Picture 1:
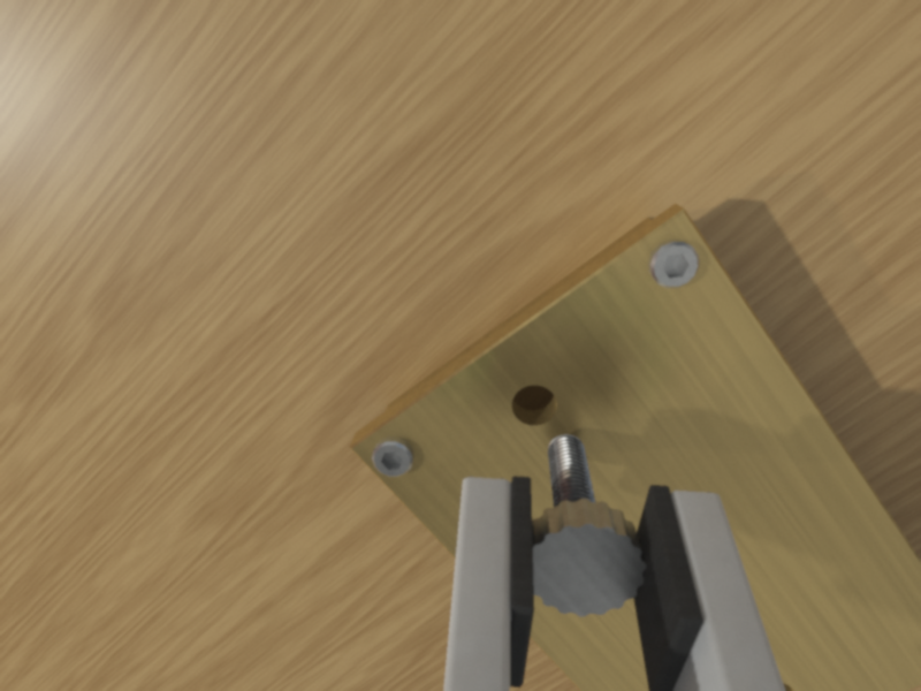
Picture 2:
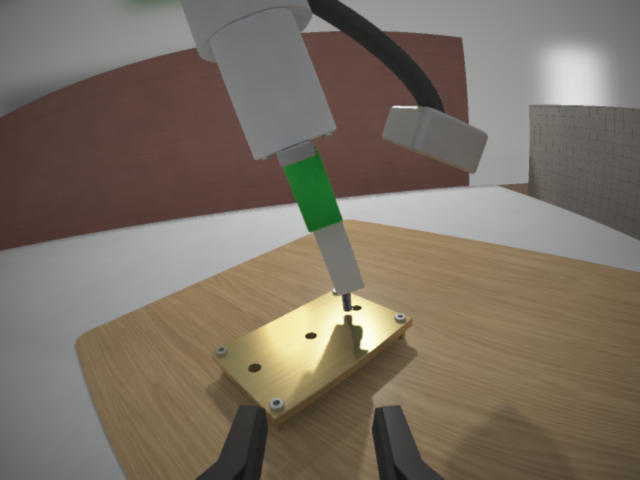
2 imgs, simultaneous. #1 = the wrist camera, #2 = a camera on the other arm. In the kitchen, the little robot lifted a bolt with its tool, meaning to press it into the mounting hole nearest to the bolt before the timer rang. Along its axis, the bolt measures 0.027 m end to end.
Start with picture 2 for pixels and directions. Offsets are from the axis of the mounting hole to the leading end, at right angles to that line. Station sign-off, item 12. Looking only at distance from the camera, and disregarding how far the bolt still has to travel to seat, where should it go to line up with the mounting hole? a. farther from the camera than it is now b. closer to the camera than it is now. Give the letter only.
a
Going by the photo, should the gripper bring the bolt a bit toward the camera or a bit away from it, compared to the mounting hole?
A bit away from the camera, 6 mm.
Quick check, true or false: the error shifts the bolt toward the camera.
True
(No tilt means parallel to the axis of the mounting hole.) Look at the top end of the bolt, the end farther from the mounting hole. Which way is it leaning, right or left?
Left
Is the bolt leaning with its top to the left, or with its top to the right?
Top to the left
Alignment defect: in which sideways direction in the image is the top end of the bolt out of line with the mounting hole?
Left
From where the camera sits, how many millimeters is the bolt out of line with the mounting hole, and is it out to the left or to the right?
6 mm, to the left
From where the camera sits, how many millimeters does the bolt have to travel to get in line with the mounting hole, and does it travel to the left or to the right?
6 mm, to the right
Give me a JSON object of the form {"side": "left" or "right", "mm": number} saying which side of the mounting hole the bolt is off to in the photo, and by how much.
{"side": "left", "mm": 6}
